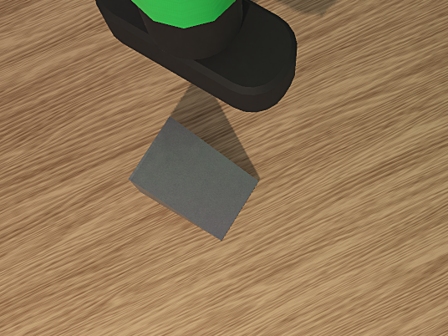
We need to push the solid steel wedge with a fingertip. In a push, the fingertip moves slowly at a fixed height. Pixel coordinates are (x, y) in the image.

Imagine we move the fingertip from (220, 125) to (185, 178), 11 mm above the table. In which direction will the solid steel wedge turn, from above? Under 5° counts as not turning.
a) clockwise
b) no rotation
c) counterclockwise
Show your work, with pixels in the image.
In the image, it goes mostly down.
The center of mass is at (185, 175).
The push's line passes through the center of mass.
Pushing down, through the center of mass, slides it with almost no turn.
Answer: b
